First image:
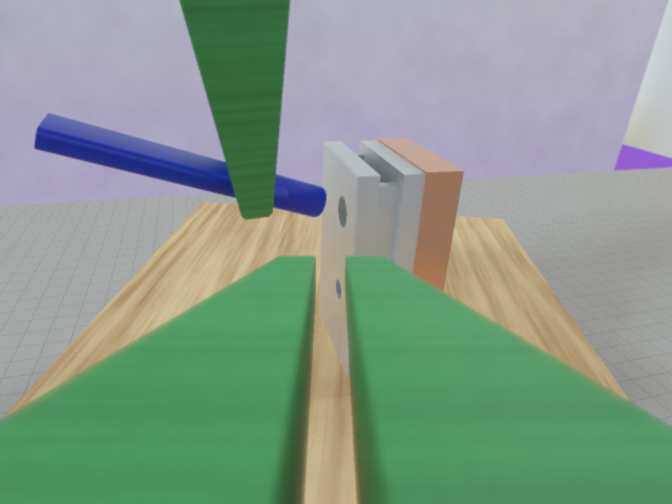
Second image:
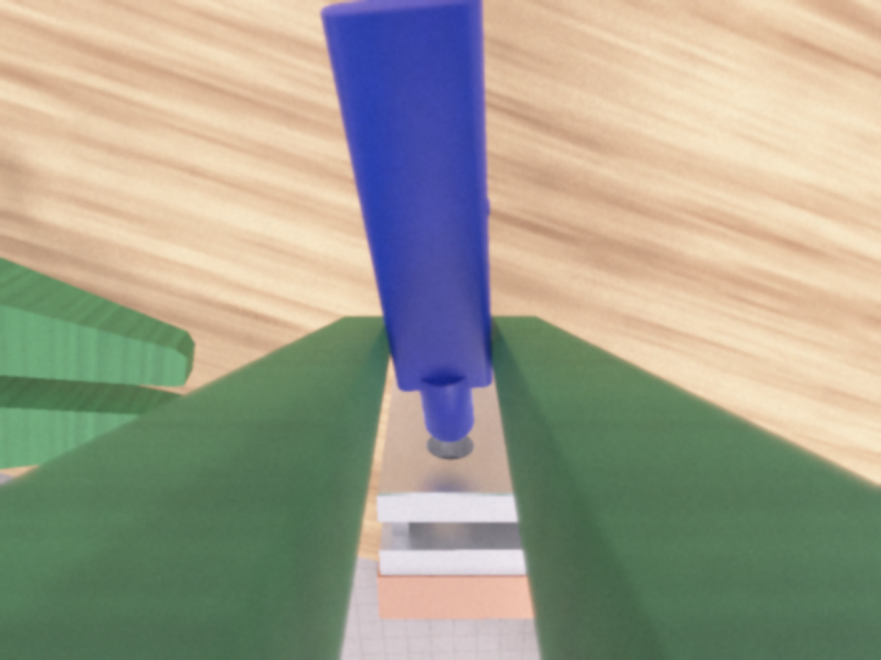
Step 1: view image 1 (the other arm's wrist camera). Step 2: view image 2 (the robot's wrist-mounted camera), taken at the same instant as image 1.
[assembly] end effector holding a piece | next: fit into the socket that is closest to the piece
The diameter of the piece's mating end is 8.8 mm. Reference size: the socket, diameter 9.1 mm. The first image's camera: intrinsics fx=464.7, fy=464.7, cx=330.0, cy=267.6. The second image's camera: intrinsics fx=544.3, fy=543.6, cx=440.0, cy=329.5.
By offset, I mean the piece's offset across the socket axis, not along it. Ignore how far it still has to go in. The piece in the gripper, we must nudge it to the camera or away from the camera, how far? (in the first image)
Away from the camera, 1 mm.

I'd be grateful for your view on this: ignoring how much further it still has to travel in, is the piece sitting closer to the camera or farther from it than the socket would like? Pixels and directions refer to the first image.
closer

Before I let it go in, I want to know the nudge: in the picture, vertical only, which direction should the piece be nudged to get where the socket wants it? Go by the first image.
Down

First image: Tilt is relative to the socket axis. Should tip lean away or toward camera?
toward

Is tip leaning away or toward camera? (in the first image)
away

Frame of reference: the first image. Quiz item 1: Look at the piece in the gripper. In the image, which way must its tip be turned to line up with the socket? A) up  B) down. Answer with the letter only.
A
